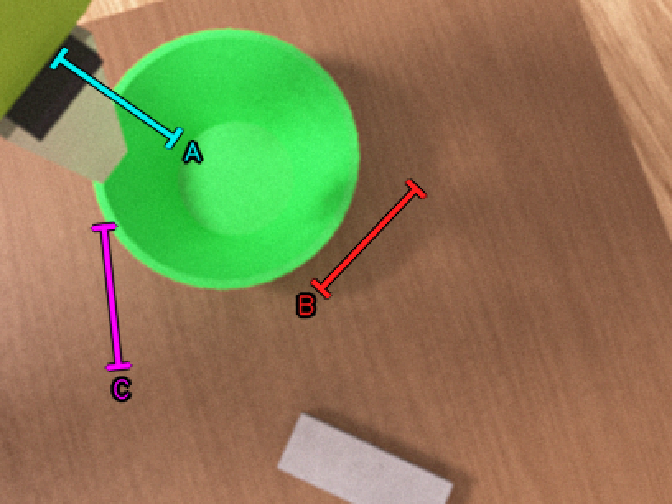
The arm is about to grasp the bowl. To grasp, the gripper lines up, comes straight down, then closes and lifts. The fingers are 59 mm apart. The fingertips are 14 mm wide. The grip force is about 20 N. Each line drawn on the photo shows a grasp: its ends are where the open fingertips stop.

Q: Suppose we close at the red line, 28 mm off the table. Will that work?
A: No.
